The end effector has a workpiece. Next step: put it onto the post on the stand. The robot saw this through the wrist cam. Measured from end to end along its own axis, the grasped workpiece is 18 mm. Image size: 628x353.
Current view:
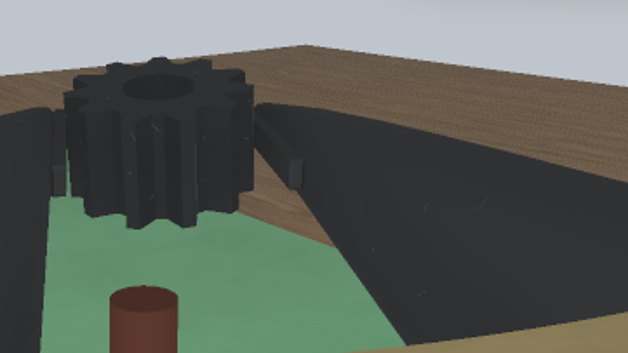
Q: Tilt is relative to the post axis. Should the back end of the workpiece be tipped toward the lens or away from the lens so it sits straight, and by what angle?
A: Away from the lens, 10.2°
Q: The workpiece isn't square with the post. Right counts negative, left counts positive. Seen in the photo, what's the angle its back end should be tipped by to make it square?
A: -2.5°
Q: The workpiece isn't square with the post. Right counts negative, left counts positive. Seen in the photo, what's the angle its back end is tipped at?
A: 2.5°
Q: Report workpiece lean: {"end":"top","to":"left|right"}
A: {"end":"top","to":"left"}
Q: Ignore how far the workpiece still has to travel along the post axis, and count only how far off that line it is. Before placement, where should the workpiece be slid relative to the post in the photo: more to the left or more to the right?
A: It should be slid more to the left.
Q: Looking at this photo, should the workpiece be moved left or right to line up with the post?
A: It should be moved left.
